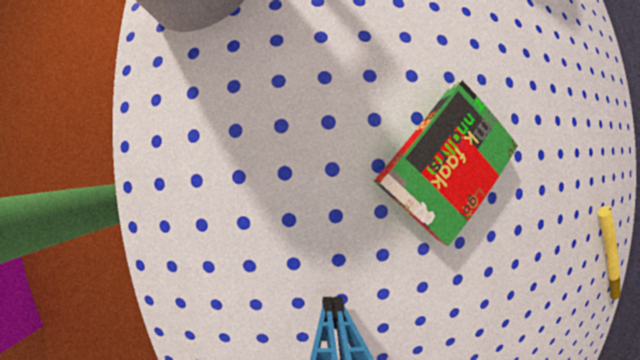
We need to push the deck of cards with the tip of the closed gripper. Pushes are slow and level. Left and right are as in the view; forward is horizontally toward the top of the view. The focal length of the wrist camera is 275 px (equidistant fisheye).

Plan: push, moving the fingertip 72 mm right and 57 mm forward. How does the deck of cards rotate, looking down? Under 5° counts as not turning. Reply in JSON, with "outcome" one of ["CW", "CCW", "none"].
{"outcome": "CCW"}
